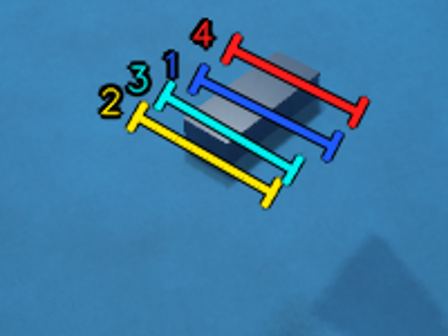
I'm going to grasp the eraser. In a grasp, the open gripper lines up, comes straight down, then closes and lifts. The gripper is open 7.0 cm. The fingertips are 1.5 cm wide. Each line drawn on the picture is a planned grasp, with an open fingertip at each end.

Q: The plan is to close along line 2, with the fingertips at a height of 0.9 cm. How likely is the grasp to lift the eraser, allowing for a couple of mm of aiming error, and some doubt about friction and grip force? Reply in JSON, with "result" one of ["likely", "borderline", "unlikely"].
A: {"result": "unlikely"}
